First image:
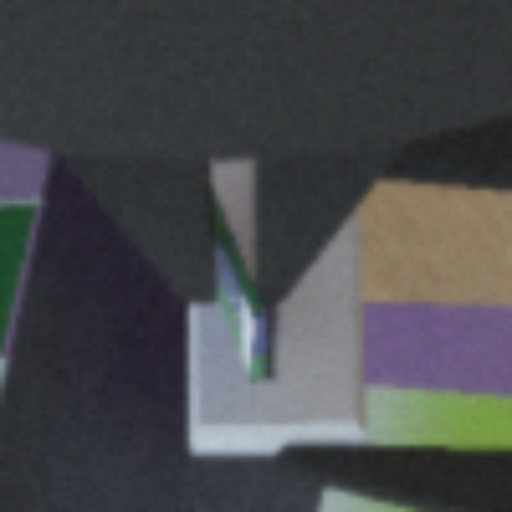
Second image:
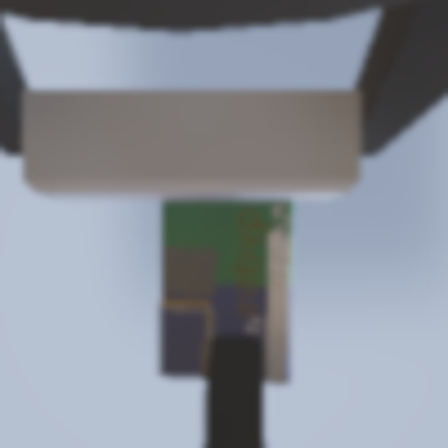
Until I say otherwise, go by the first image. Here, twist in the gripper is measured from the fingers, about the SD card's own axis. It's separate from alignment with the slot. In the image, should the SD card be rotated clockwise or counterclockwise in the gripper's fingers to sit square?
clockwise

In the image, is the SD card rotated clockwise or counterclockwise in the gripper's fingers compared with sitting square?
counterclockwise

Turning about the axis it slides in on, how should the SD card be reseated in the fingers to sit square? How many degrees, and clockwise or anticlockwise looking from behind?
20 degrees clockwise

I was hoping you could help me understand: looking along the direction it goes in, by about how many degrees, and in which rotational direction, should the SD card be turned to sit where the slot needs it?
20° clockwise

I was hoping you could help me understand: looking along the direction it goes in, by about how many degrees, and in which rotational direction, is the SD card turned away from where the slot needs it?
20° counterclockwise

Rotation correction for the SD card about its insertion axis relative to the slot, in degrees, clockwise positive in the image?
+20

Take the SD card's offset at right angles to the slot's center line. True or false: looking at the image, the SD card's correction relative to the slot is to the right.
True

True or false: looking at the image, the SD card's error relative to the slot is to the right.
False

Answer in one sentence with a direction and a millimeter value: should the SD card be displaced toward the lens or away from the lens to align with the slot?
It should be displaced 1.8 mm away from the lens.

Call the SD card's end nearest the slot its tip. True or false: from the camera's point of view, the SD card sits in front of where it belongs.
True

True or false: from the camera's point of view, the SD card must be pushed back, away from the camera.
True
